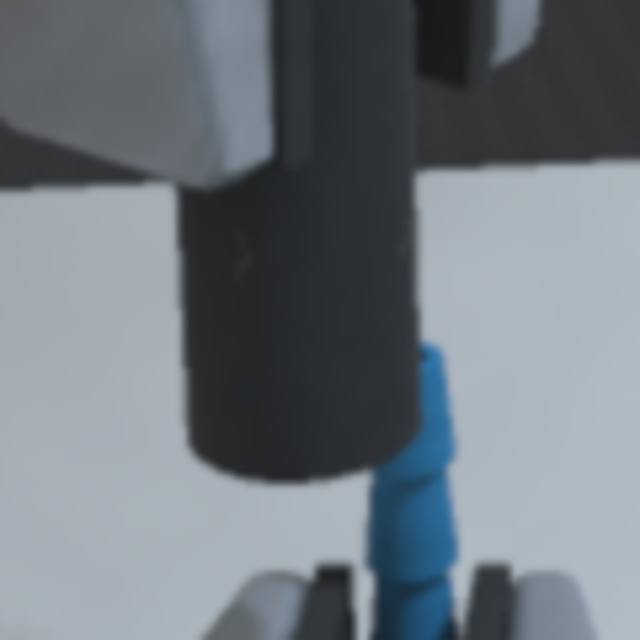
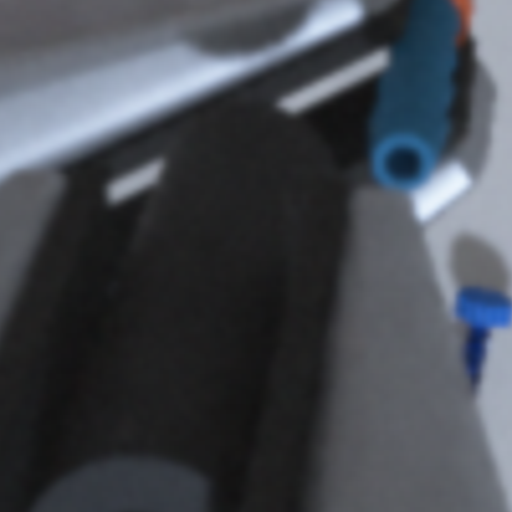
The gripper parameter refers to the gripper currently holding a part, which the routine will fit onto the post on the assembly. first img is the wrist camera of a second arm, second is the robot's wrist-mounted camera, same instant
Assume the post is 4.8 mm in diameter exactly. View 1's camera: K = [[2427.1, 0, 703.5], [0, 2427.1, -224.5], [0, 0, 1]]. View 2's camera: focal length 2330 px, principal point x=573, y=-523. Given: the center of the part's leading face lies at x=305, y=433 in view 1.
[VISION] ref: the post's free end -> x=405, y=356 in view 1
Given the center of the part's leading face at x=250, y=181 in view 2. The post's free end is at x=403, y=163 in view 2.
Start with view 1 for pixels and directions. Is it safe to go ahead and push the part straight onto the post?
Not yet. Move the part 0.48 cm right and 0.80 cm away from the camera. Then slide it straight on.
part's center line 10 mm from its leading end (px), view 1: x=298, y=224
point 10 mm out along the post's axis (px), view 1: x=399, y=162
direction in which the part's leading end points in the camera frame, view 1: [0.00, 0.98, 0.19]
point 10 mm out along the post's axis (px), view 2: x=390, y=245
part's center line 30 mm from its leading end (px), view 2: x=164, y=473
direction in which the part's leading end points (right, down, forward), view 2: [0.00, -0.17, 0.99]
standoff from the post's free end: 0.02 cm
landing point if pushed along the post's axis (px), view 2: x=250, y=179
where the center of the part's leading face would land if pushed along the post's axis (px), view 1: x=305, y=436

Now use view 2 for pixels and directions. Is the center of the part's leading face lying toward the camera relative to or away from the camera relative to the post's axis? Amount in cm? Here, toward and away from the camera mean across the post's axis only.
away, 0.31 cm

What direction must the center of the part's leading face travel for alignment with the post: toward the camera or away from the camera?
toward
